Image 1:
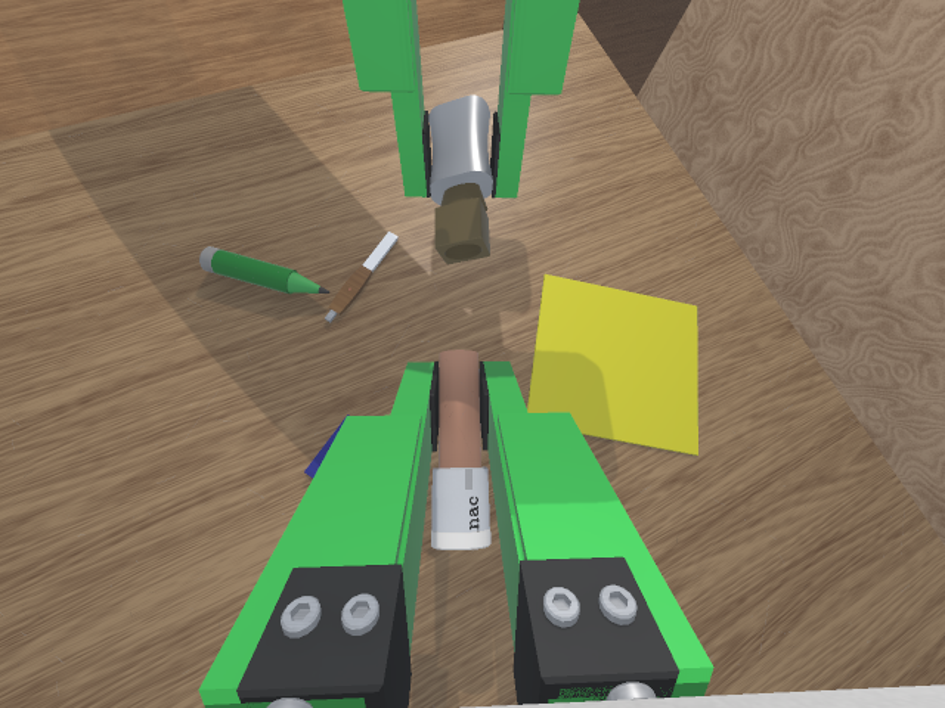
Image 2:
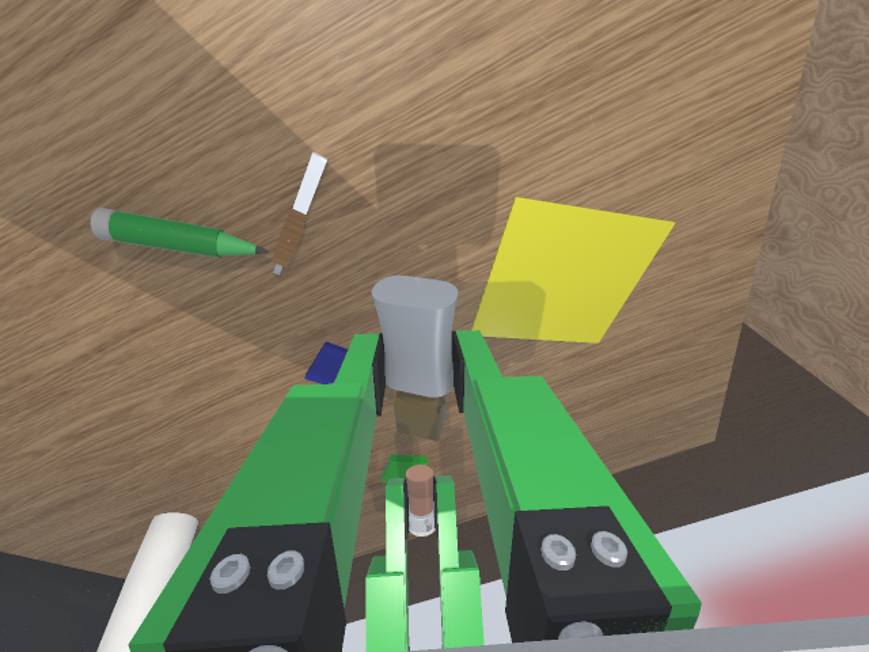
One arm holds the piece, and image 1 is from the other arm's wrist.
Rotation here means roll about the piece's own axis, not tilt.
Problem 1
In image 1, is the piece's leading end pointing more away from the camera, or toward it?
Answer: Toward
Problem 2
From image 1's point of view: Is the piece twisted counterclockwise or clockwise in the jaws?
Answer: Counterclockwise
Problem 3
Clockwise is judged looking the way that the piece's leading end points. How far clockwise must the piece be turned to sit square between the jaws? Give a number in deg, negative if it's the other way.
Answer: -19
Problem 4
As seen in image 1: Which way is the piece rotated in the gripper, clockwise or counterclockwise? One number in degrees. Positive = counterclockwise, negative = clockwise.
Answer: 19
